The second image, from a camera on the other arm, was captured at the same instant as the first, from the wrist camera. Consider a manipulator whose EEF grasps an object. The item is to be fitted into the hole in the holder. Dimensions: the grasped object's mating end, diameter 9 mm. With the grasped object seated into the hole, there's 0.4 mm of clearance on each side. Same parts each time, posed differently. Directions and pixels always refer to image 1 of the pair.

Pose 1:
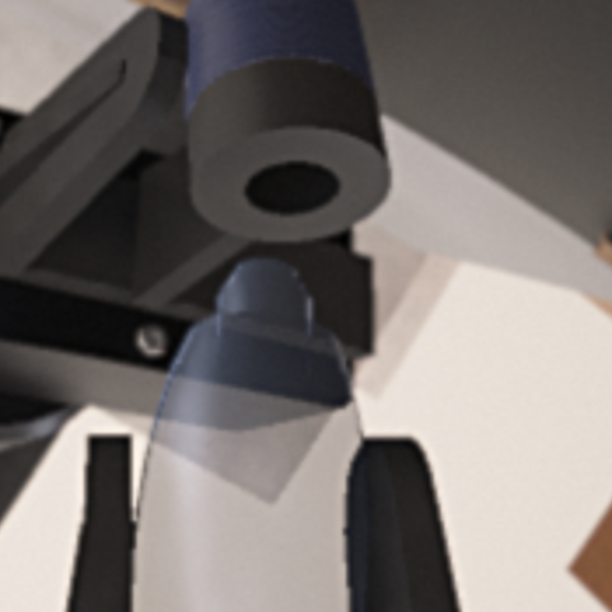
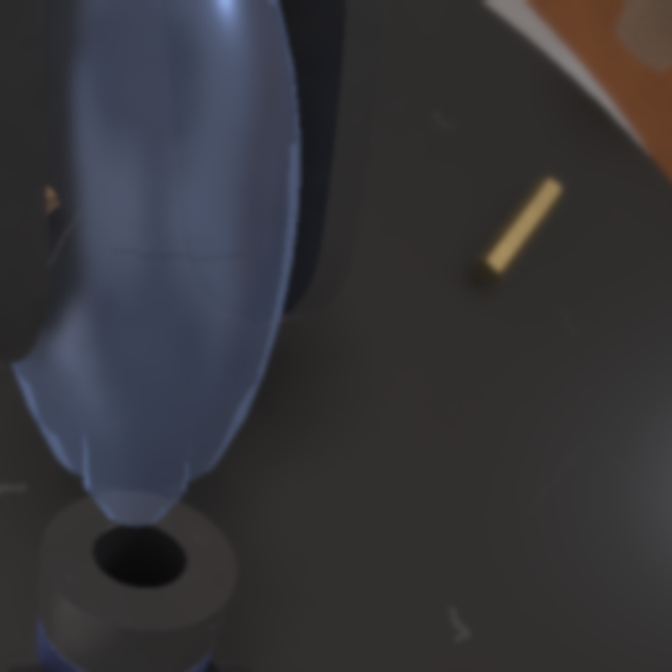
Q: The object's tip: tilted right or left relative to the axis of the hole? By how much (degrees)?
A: 6 degrees right

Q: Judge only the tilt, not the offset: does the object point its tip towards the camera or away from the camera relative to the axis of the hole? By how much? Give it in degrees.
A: 2 degrees away

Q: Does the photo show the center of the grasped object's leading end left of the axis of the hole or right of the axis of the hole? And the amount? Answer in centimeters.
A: 0.34 cm left

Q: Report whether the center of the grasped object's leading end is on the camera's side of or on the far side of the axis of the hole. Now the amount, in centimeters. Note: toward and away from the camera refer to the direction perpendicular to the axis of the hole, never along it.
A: 0.09 cm to the far side

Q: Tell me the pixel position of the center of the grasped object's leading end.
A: (266, 273)

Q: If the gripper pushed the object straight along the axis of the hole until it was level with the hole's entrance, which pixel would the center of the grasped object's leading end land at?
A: (259, 197)

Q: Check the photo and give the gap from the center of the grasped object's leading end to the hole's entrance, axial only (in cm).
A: 0.90

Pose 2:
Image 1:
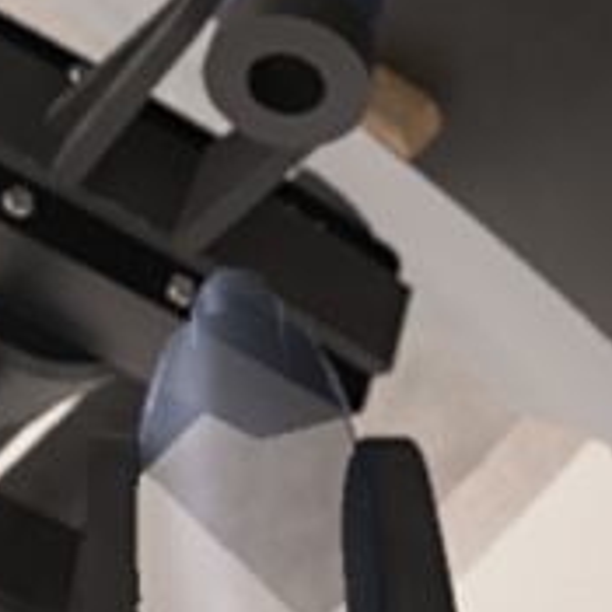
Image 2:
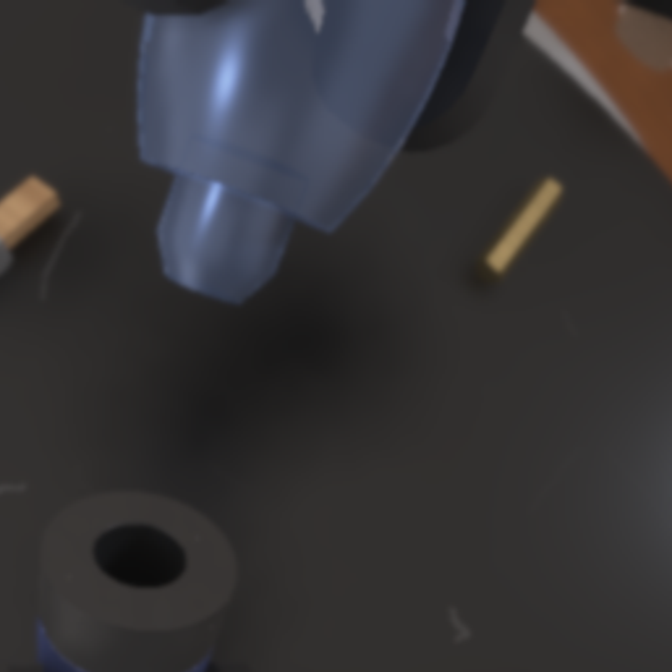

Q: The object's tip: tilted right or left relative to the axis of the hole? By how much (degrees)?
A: 16 degrees left

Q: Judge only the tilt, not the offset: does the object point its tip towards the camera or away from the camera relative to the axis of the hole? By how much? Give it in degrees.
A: 2 degrees away

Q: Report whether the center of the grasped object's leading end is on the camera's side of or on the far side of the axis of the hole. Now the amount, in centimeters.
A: 0.22 cm to the far side

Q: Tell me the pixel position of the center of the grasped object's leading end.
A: (234, 286)

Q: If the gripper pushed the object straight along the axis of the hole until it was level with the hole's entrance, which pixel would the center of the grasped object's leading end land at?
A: (283, 99)

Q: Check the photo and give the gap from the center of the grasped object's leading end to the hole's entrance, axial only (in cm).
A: 2.97

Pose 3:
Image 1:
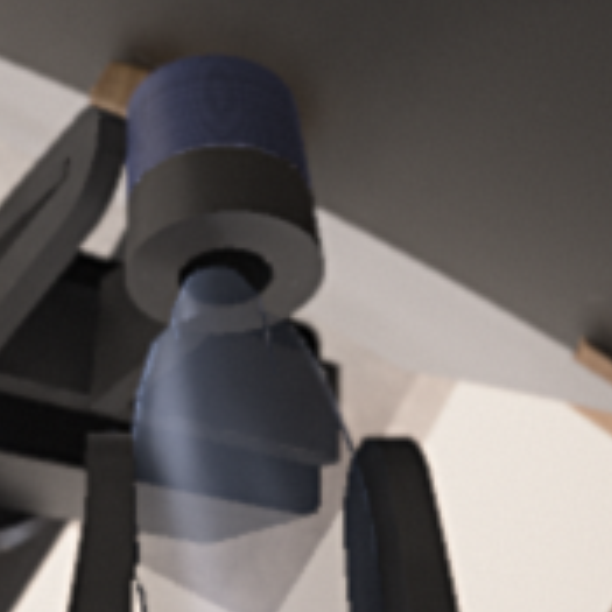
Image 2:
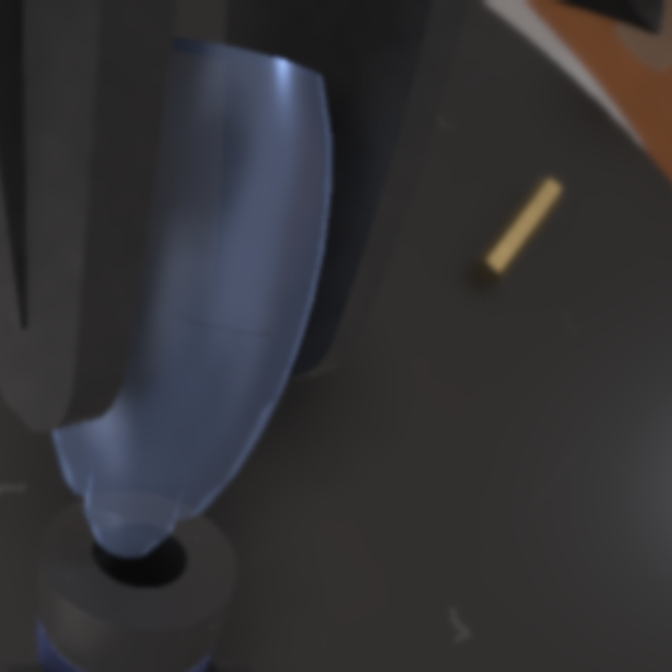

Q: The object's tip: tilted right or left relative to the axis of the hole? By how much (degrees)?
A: 5 degrees left

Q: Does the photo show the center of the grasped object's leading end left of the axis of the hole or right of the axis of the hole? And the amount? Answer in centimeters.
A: 0.13 cm left

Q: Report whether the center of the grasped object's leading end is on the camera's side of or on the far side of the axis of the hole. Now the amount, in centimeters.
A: 0.14 cm to the camera's side

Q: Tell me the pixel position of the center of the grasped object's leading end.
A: (213, 285)

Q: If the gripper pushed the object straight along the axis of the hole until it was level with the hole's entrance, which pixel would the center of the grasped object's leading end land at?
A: (212, 270)

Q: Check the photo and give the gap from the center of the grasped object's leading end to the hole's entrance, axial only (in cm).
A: 0.19

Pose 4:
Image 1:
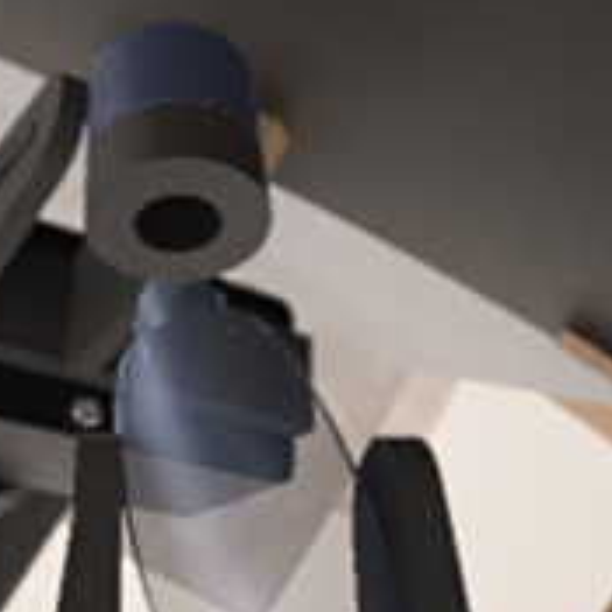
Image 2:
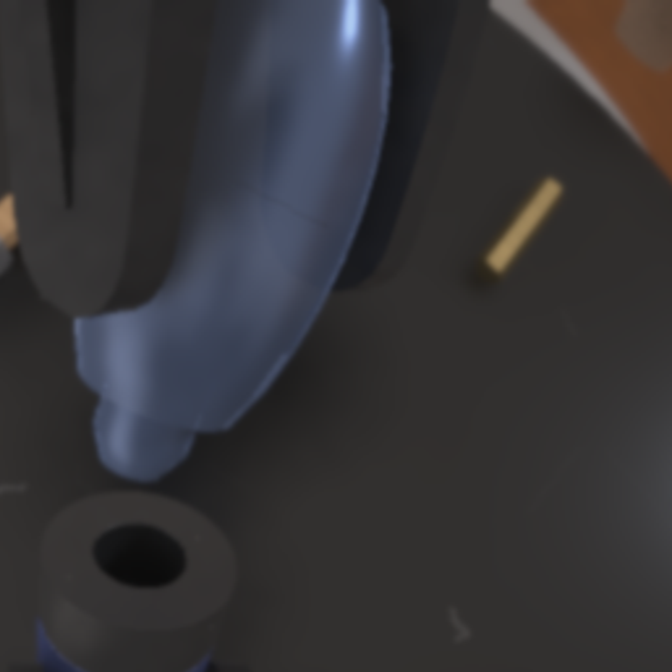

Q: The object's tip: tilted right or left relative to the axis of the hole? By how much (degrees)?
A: 14 degrees left

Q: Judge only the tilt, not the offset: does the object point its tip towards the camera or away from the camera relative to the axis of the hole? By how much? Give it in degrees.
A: 1 degree towards

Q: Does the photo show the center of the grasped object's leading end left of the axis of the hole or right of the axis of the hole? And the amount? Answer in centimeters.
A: 0.10 cm left

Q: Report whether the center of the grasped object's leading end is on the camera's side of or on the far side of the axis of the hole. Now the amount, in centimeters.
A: 0.23 cm to the camera's side

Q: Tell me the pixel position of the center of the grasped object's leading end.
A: (170, 289)

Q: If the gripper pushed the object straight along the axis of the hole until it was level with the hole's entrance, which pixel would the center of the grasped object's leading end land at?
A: (167, 211)

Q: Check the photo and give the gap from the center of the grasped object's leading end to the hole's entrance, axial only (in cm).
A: 1.04
